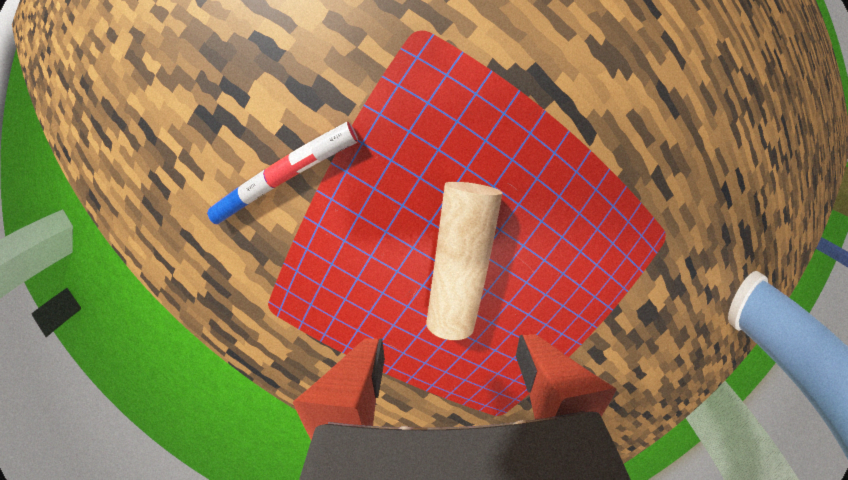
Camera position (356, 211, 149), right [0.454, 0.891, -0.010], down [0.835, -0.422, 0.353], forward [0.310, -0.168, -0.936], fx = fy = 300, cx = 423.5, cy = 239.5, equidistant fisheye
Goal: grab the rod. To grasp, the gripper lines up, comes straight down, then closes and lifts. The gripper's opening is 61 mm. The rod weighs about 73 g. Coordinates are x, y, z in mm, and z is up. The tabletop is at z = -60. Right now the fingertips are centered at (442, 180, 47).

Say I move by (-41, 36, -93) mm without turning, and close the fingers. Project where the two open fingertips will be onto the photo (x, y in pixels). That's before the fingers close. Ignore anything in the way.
(418, 190) and (508, 190)

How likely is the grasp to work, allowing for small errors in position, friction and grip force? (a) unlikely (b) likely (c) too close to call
b
